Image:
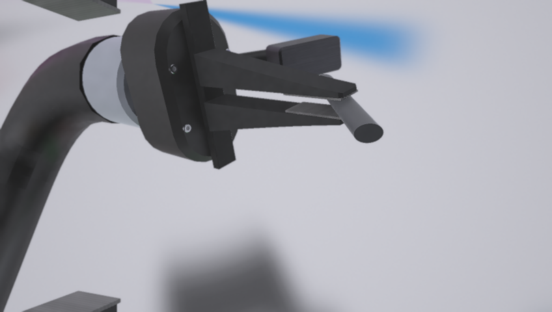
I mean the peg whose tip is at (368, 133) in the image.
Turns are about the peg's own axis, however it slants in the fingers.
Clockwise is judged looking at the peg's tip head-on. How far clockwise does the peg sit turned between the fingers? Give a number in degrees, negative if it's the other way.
6
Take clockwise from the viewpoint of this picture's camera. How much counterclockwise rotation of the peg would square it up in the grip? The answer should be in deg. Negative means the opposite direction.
6
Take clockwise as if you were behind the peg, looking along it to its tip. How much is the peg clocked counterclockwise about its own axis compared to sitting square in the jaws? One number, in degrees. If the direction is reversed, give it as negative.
6
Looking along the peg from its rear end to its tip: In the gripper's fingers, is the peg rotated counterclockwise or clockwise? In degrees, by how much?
Counterclockwise, 6°
